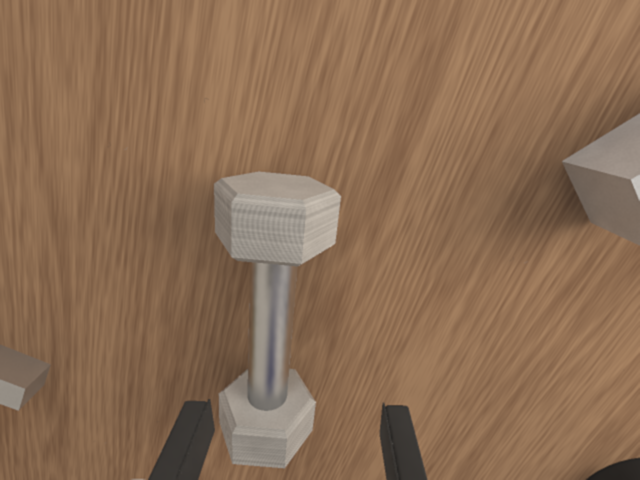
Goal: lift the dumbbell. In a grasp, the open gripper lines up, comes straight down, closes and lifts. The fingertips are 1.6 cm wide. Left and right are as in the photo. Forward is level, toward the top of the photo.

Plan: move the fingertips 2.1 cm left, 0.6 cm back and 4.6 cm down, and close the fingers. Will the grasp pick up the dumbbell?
No

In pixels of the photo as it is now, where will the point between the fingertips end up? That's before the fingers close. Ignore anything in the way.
(263, 345)

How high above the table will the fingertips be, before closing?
4.2 cm
